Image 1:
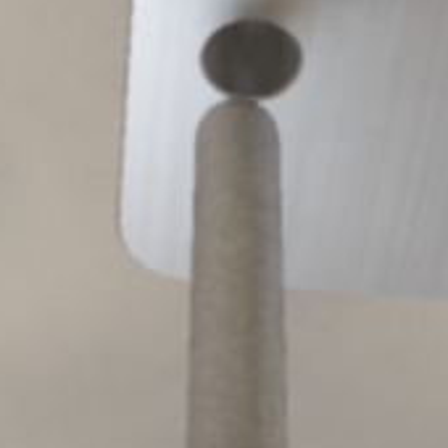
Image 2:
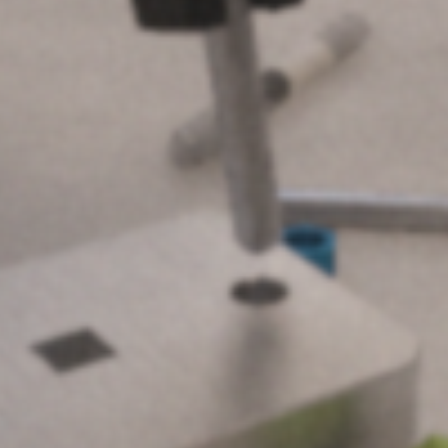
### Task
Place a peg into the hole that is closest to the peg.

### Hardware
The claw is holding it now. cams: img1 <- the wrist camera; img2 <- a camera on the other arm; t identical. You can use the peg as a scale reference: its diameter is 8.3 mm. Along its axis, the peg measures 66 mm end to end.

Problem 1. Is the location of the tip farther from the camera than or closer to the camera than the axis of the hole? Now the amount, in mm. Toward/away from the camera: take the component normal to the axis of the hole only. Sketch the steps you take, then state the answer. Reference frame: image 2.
Image 2: tip at [261, 252], hole at [259, 290]
Image 1: tip at [237, 107], hole at [251, 61]
Let g be the gap along the axis, d the offset away from image 2's camera, and s the offset to the right in image 2
s ≈ 0.4 mm
In image 2 it looks 6.3 mm out along the axis: 0.88 g + 0.47 d = 6.3
In image 1 it looks -1.4 mm across the axis (right is positive): -0.62 d - 0.79 s = -1.4
Solving: g = 6.2 mm, d = 1.7 mm
Answer: farther, 1.7 mm

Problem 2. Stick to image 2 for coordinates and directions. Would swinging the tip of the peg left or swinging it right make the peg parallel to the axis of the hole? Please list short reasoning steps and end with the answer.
Tip at [261, 252]
30 mm back along its center line: [235, 76]
If it were straight, that would be at [261, 83]
The difference has a component of 25.3 px left
At about 6.35 px/mm, that's 25.3 / 6.35 = 4.0 mm
Its back end leans asin(4.0 / 30) = 8° that way, so its tip points right
Answer: left

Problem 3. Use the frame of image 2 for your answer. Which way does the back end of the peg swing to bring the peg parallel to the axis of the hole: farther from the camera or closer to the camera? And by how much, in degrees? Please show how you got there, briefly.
If it were straight, the peg would be seen about 63° from end-on
It's seen about 72° from end-on
Its back end leans 72 - 63 = 9° farther from the camera, so its tip points closer to the camera
Answer: closer, 9 degrees
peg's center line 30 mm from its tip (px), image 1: [237, 384]
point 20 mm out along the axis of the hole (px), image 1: [250, 194]
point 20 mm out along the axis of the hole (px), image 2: [258, 181]
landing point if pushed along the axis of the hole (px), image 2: [262, 286]
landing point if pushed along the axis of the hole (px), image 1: [237, 69]

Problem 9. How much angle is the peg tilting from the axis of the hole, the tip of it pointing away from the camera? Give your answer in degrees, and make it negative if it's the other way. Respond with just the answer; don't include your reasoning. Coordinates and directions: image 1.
-12

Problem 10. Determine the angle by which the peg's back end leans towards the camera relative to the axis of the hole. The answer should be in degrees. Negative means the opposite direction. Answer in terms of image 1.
-12
